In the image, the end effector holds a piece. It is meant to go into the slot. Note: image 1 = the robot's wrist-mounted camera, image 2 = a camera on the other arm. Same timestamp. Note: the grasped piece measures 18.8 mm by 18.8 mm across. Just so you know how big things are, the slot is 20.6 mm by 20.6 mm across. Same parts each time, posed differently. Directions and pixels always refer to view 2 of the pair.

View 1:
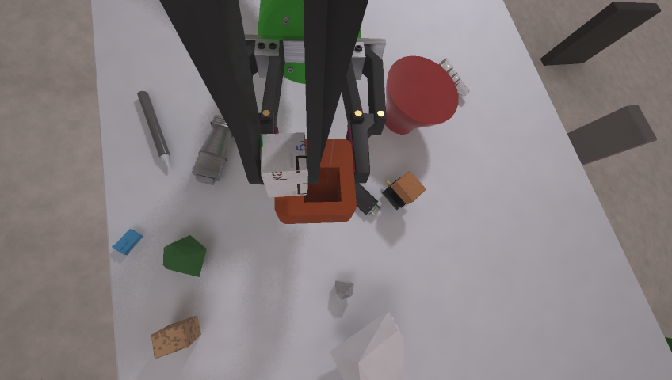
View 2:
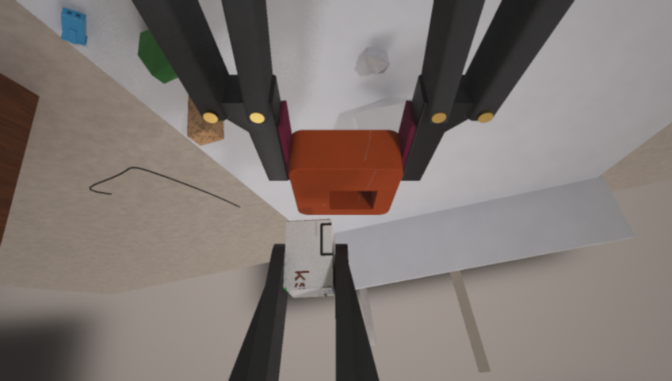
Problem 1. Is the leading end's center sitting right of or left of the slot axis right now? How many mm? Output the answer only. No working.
left, 18 mm
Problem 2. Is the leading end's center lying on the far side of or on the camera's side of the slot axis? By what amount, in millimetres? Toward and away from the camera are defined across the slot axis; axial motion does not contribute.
far side, 2 mm
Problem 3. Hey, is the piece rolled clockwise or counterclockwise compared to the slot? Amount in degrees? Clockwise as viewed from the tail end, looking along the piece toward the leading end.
counterclockwise, 4 deg
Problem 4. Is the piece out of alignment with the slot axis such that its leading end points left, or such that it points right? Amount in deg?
left, 2 deg
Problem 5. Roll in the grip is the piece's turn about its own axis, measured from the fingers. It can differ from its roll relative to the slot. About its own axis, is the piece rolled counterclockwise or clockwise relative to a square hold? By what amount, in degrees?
counterclockwise, 4 deg
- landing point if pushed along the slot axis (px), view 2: (312, 202)

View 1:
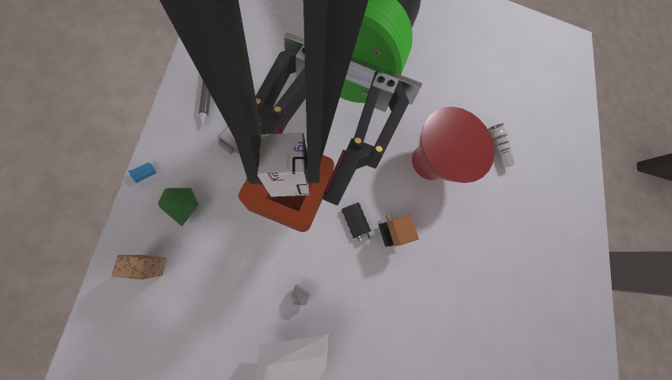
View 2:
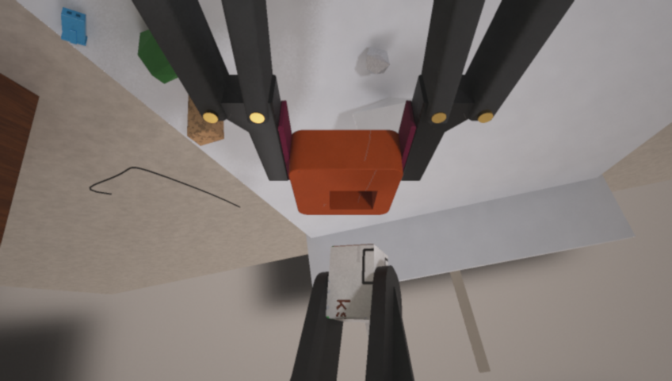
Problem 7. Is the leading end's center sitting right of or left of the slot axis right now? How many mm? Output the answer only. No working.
right, 3 mm
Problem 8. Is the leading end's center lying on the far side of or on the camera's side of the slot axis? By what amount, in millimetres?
far side, 2 mm
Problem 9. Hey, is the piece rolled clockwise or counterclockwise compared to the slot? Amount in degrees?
counterclockwise, 25 deg
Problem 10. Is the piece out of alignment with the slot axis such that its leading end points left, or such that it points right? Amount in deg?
right, 4 deg
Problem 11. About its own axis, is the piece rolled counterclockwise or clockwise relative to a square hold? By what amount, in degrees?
0 deg
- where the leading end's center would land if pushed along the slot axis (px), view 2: (358, 202)

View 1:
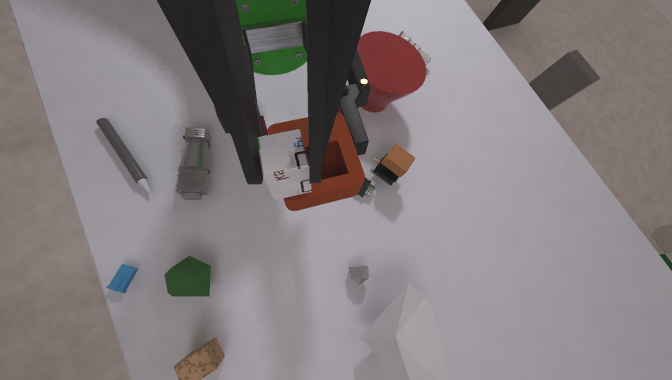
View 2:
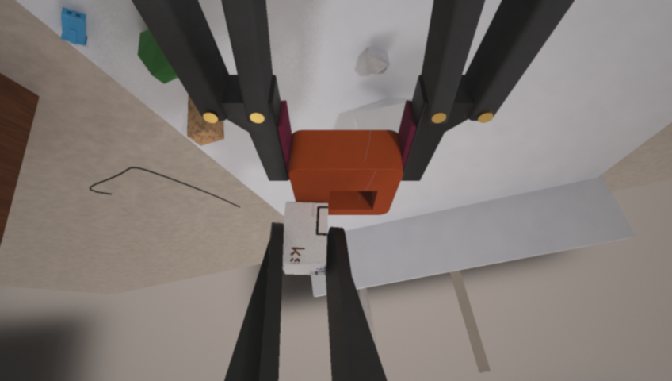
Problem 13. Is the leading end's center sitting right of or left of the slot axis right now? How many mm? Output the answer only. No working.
left, 20 mm
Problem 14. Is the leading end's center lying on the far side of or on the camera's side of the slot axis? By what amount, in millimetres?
far side, 7 mm
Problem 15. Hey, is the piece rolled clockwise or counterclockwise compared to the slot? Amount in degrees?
clockwise, 1 deg
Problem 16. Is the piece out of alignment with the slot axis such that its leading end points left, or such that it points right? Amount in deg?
right, 1 deg
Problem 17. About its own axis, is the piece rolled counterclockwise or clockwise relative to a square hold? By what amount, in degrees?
counterclockwise, 12 deg
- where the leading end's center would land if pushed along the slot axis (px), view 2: (308, 206)
